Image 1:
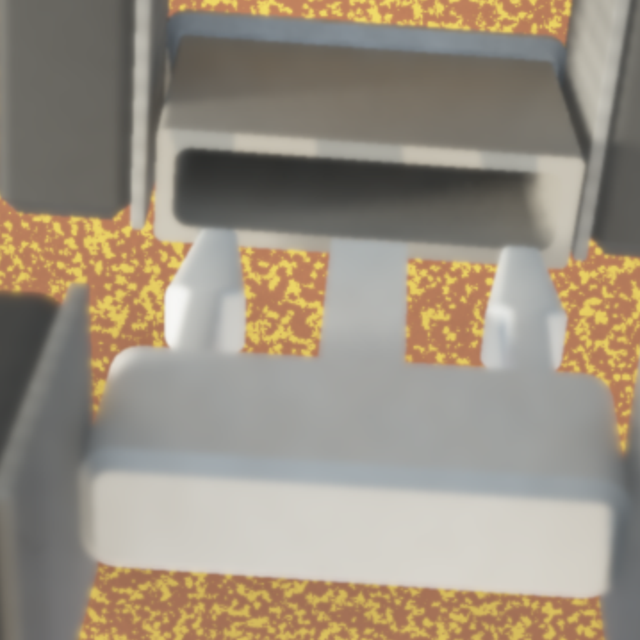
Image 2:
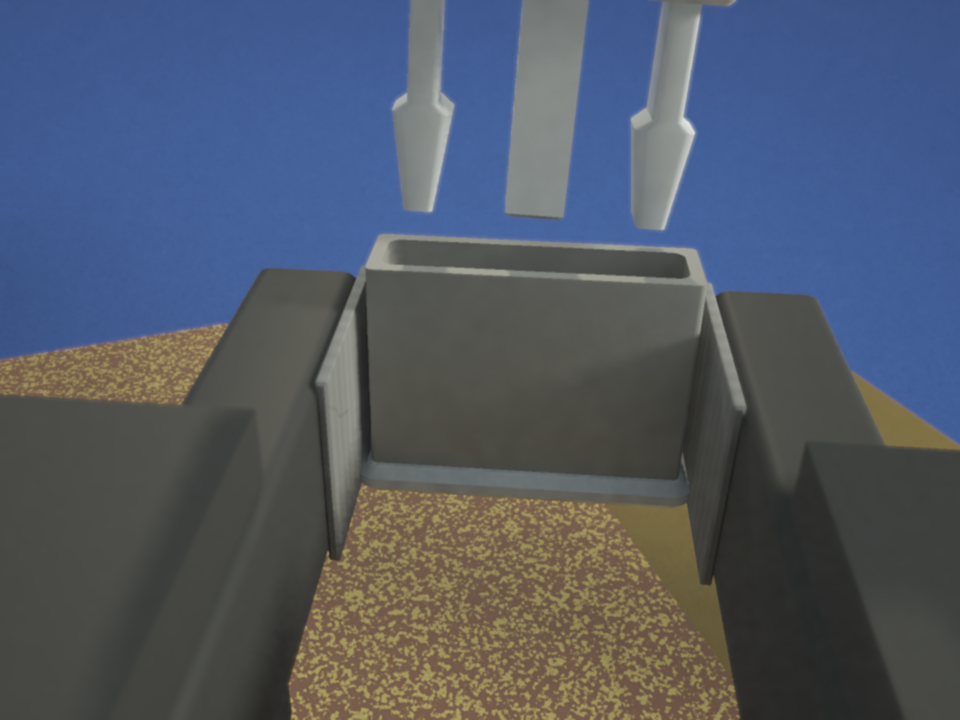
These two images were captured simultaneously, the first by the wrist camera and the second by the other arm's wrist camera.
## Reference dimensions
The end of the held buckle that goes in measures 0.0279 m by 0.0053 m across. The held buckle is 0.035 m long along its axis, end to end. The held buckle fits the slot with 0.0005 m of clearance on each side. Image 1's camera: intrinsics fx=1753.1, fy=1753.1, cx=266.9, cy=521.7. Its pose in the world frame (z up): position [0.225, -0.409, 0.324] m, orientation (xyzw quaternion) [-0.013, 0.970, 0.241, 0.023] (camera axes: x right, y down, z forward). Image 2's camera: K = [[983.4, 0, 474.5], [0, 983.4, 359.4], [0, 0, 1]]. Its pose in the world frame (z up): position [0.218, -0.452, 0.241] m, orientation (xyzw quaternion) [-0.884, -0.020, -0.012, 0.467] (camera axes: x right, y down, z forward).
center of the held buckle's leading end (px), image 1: (367, 270)
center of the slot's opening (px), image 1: (366, 200)
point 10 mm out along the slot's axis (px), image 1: (368, 256)
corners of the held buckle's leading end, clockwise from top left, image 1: (200, 228), (540, 248), (532, 312), (199, 292)
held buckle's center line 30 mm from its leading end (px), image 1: (353, 486)
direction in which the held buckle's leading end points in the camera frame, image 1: [0.08, -0.55, 0.83]
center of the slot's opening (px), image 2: (535, 258)
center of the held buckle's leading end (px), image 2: (533, 210)
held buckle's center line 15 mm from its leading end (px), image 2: (549, 53)
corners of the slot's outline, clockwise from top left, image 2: (390, 238), (684, 253), (692, 279), (380, 264)
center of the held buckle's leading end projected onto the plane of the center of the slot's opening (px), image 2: (531, 241)
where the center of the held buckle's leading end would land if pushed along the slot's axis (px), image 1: (366, 252)
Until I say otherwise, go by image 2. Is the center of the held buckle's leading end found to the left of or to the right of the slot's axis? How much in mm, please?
left, 0.4 mm
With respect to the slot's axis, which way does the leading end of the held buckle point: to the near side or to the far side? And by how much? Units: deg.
0 deg
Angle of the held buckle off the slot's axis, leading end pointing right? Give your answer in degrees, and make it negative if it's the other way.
-3
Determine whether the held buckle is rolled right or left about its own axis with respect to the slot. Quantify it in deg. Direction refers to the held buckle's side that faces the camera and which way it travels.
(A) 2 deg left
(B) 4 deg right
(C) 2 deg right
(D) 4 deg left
C
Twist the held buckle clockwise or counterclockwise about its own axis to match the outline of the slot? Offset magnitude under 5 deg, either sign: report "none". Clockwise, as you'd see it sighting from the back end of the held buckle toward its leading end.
none
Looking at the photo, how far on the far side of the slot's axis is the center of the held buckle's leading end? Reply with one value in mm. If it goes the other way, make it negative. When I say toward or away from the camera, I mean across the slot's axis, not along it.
4.2
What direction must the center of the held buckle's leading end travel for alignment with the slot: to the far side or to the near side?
near side
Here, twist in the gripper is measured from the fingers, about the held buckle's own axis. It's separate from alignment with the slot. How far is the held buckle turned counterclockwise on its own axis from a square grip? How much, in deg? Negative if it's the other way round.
0
